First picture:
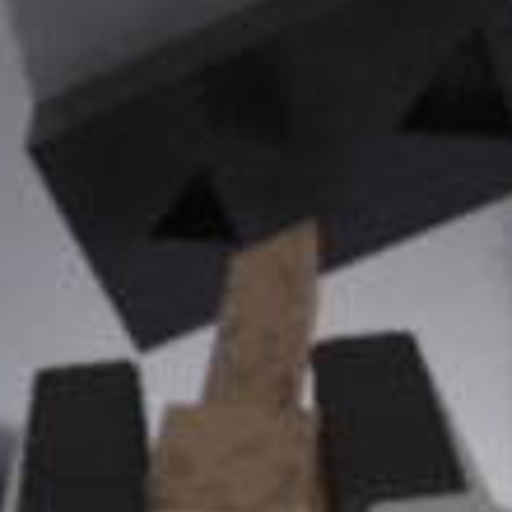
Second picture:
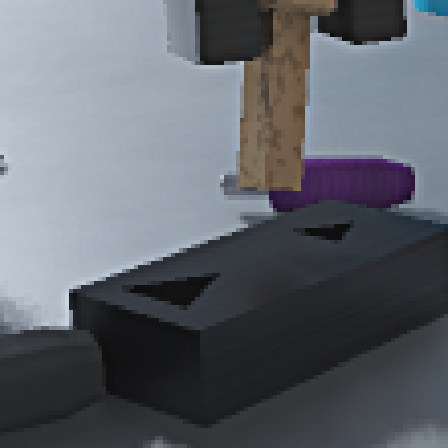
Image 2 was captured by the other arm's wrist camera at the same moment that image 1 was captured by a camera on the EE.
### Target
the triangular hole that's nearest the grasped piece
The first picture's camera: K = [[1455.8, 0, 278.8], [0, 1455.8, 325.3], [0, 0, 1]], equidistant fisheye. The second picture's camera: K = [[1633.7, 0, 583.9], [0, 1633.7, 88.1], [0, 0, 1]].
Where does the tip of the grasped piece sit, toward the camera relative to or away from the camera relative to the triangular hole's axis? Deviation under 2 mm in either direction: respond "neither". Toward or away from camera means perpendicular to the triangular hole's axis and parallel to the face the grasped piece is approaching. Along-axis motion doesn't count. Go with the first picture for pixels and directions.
away
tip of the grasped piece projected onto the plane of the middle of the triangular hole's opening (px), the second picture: x=270, y=239
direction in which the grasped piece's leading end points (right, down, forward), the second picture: [-0.04, 1.00, -0.08]

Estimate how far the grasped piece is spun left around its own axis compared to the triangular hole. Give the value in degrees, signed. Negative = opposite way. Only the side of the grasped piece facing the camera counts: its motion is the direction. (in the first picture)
-19

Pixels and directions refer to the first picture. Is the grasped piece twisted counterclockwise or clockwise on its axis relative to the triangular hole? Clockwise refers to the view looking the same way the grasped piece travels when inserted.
clockwise
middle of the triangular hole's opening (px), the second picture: x=328, y=231
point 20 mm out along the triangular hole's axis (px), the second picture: x=322, y=120
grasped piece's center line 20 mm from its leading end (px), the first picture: x=265, y=379
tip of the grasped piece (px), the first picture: x=289, y=257
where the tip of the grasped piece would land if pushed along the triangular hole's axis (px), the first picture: x=282, y=225

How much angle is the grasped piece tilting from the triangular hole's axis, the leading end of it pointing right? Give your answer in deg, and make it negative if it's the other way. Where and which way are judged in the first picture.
14

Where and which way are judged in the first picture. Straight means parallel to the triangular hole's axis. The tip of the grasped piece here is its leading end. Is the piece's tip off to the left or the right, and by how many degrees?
The right, 14°
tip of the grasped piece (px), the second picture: x=267, y=189

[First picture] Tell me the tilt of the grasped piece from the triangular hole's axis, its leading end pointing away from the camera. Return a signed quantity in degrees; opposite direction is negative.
-13

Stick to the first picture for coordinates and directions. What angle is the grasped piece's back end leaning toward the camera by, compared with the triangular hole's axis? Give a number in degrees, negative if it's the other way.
-13
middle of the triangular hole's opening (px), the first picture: x=197, y=216
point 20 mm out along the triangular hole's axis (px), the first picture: x=204, y=291
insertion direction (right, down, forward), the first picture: [-0.08, -0.46, 0.88]
